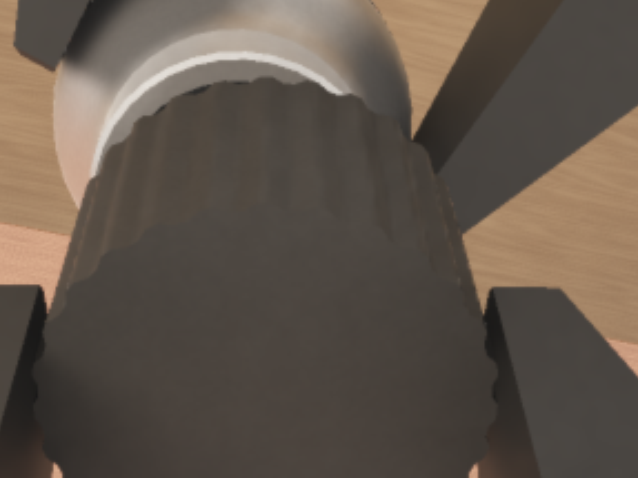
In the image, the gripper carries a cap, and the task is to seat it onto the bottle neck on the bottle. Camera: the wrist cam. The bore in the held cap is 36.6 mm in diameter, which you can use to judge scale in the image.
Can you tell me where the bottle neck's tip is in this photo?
(237, 202)
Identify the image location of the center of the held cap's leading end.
(267, 259)
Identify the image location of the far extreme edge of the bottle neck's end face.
(249, 331)
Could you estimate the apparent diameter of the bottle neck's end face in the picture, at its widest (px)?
286
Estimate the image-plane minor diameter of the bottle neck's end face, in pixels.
271
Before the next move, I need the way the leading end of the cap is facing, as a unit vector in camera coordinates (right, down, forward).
[0.00, -0.55, 0.84]
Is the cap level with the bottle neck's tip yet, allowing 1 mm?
No
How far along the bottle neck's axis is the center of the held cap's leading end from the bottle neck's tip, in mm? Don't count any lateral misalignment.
15 mm
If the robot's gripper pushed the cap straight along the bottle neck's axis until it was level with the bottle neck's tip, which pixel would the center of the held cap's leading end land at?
(261, 210)
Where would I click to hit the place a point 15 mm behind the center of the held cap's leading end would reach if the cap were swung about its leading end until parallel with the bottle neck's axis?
(273, 317)
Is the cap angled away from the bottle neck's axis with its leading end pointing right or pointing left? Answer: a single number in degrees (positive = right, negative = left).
3
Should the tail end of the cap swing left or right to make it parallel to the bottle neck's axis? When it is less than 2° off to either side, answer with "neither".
Right
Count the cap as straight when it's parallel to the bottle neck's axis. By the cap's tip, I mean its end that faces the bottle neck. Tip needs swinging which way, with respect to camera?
Away from the camera.
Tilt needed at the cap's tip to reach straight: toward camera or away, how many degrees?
Away, 8°
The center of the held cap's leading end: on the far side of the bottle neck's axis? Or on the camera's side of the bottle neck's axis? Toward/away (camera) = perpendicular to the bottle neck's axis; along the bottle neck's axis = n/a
Far side
